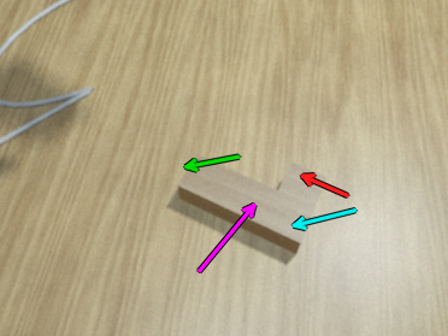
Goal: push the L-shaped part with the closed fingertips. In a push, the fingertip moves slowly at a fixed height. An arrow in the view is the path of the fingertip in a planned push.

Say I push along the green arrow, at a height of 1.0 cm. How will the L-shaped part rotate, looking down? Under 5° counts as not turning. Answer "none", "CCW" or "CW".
CCW
